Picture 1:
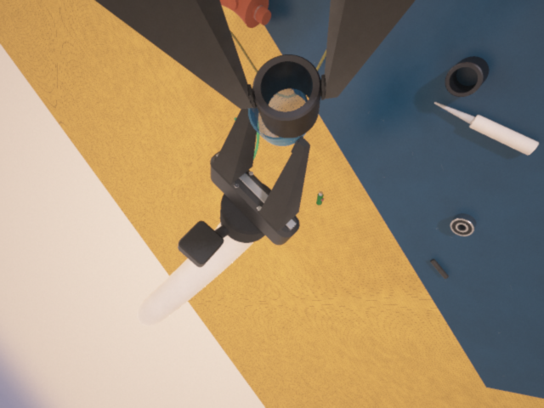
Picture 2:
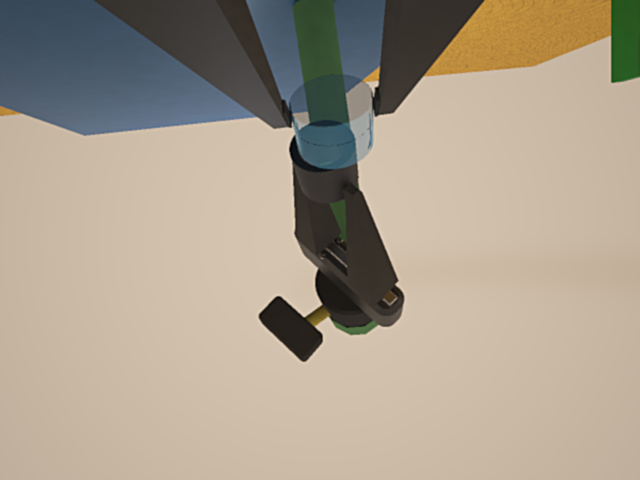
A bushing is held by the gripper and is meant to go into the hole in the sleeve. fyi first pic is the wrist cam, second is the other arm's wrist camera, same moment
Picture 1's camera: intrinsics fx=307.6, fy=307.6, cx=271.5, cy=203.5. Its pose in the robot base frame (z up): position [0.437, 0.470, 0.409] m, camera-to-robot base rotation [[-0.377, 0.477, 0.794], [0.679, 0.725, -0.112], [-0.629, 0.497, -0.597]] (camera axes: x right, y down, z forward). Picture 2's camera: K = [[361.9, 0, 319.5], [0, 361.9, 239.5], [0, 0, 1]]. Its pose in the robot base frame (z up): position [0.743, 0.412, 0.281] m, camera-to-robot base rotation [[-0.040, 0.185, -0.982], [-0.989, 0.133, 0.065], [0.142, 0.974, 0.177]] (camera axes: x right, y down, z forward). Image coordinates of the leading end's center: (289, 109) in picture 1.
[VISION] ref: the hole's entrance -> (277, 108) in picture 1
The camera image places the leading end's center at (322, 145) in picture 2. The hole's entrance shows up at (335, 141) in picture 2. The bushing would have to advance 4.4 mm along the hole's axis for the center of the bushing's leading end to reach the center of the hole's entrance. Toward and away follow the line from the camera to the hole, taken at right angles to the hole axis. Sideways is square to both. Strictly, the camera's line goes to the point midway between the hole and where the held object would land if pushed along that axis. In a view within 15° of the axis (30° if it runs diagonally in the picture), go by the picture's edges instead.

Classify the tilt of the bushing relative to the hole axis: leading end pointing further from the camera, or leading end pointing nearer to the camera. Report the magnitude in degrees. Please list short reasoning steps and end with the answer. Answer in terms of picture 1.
If it were straight, the bushing would be seen about 18° from end-on
It's seen about 23° from end-on
Its rear end leans 23 - 18 = 5° further from the camera, so its leading end points nearer to the camera
So: 5 degrees nearer
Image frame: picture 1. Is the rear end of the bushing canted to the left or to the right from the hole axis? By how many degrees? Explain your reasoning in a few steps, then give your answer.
Leading end at (289, 109)
20 mm back along its center line: (287, 94)
If it were straight, that would be at (285, 98)
The difference has a component of 4.0 px to the right
At about 1.93 px/mm, that's 4.0 / 1.93 = 2.1 mm
Its rear end leans asin(2.1 / 20) = 6° that way, so its leading end points to the left
So: 6 degrees right
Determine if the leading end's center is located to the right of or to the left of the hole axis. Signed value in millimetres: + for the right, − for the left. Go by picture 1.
6.1
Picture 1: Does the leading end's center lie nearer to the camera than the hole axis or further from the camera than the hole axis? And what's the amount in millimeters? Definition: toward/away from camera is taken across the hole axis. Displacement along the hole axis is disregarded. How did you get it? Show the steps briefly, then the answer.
Picture 1: leading end at (289, 109), hole at (277, 108)
Picture 2: leading end at (322, 145), hole at (335, 141)
Let g be the gap along the axis, d the offset away from picture 1's camera, and s the offset to the right in picture 1
s ≈ 6.1 mm
In picture 1 it looks -4.0 mm out along the axis: 0.32 g + 0.95 d - 0.05 s = -4.0
In picture 2 it looks 0.8 mm out along the axis: 0.76 g - 0.22 d - 0.62 s = 0.8
Solving: g = 4.5 mm, d = -5.4 mm
So: 5.4 mm nearer
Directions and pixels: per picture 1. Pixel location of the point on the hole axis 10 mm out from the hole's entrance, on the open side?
(275, 103)
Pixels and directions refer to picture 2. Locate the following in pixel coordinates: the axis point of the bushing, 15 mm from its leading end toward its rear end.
(325, 163)
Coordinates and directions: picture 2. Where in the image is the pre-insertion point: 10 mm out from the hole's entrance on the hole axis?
(337, 156)
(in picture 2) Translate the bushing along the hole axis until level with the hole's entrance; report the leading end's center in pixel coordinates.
(320, 138)
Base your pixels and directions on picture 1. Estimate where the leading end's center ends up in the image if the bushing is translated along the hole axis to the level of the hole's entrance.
(290, 111)
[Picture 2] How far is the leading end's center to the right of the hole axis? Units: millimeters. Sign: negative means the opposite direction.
-7.0
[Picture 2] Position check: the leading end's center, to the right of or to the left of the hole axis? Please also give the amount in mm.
7.0 mm left
